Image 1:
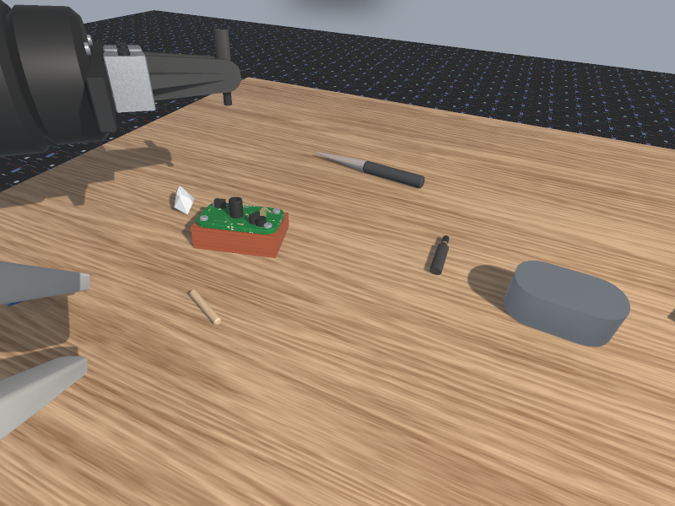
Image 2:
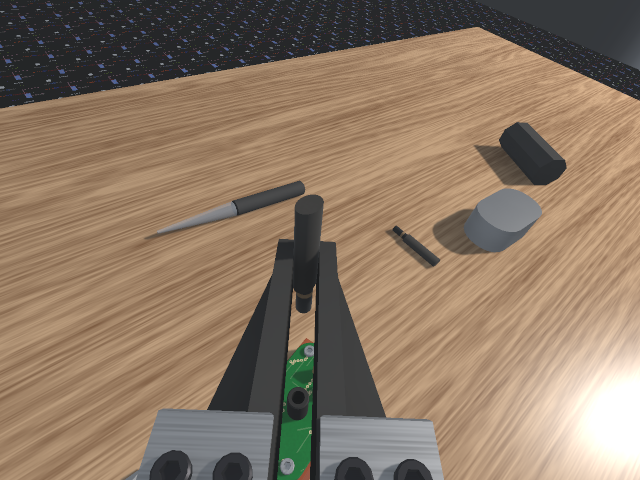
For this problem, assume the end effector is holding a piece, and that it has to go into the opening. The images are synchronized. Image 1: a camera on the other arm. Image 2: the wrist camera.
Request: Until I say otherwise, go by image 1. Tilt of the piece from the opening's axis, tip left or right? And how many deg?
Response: 0°
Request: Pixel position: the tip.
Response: (228, 104)
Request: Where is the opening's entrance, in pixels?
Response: (235, 199)
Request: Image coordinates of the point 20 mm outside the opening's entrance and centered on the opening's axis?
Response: (232, 169)
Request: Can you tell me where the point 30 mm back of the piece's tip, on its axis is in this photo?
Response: (222, 44)
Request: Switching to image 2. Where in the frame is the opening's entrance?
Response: (298, 397)
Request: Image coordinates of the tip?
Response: (303, 306)
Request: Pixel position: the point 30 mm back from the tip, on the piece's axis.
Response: (308, 228)
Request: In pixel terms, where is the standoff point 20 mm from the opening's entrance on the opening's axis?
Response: (299, 373)
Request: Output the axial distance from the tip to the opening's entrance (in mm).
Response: 58 mm
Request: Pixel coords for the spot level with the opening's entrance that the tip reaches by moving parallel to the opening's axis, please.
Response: (298, 394)
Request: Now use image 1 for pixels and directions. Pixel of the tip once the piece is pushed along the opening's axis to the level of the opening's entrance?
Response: (237, 199)
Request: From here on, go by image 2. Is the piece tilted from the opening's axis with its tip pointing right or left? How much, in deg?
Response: 0°
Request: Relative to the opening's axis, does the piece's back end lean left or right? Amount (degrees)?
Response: 0°
